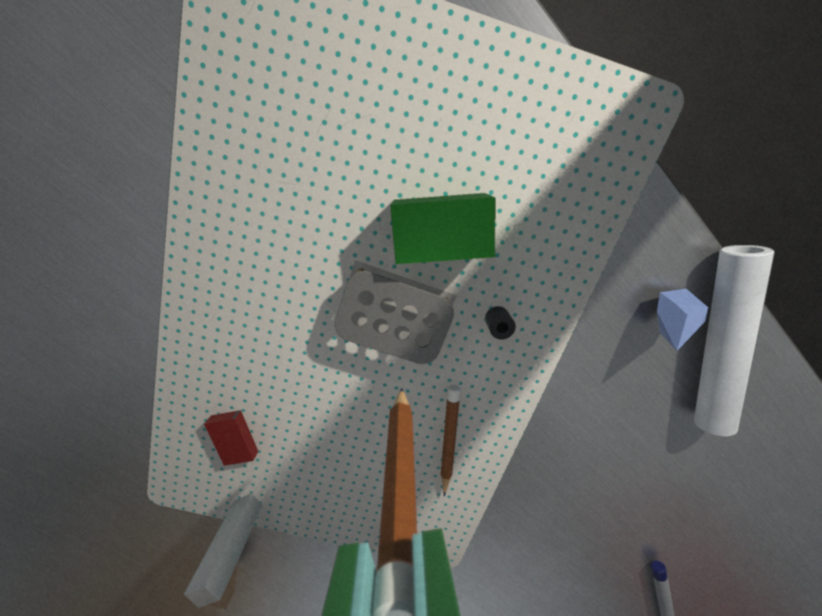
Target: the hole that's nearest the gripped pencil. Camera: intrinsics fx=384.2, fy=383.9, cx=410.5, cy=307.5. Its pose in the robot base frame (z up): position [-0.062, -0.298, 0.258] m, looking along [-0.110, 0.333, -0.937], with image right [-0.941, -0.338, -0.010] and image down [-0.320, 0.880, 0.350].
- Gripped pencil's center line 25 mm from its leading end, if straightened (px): (401, 417)
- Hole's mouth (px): (401, 333)
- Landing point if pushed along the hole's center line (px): (401, 333)
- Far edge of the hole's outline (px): (401, 340)
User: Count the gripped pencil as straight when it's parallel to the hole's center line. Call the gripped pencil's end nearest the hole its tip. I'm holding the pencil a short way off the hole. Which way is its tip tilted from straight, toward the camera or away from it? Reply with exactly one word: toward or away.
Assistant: away
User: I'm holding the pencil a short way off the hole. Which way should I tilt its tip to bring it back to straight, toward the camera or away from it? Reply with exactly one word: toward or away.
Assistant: toward
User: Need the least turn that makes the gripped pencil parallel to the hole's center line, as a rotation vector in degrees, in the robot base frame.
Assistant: [-2, -1, 0]
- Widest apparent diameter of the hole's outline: 16 px
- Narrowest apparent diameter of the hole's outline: 15 px
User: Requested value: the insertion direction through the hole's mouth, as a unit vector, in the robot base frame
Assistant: [0.00, 0.09, -1.00]
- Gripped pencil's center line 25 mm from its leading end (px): (401, 415)
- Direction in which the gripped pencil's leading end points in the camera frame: [-0.02, -0.22, 0.98]
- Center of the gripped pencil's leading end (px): (401, 389)
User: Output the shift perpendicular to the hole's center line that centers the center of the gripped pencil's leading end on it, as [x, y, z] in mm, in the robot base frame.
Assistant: [0.0, -0.1, 0.0]
